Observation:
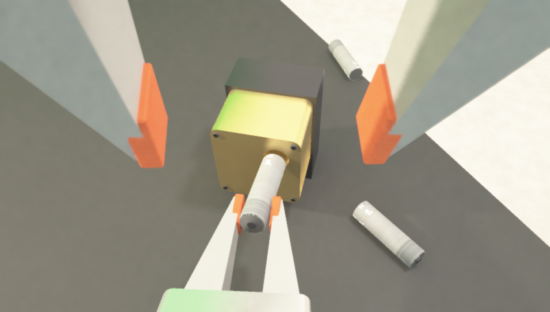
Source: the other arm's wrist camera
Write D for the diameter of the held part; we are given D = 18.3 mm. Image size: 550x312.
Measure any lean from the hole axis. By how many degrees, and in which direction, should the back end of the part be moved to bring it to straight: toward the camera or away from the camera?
11°, away from the camera
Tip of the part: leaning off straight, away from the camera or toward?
Away
